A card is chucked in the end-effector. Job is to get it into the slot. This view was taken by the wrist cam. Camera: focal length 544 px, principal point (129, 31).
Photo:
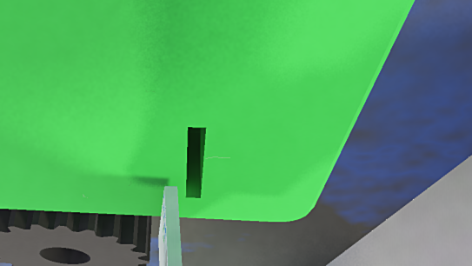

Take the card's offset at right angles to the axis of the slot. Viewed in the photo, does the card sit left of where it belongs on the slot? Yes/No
Yes

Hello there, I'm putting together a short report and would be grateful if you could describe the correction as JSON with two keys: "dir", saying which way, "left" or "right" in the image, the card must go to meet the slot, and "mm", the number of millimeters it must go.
{"dir": "right", "mm": 4.5}

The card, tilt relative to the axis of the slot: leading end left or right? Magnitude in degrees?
left, 4°

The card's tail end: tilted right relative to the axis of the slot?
yes

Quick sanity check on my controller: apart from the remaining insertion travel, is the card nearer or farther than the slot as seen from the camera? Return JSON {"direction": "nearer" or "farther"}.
{"direction": "farther"}

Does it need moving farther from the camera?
No.

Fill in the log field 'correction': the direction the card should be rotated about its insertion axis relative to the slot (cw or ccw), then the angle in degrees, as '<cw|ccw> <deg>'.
ccw 4

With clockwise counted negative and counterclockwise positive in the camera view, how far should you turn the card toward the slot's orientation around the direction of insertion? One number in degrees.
+4°
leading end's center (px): (167, 213)
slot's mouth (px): (194, 166)
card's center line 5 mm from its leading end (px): (168, 241)
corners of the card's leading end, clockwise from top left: (164, 185), (177, 185), (169, 236), (158, 236)
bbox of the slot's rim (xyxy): [185, 126, 206, 198]
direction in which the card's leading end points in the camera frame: [0.00, -0.77, 0.64]
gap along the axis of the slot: 1.3 mm
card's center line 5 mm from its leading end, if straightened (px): (166, 241)
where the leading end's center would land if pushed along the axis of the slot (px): (167, 206)
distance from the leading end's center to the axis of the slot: 17.3 mm
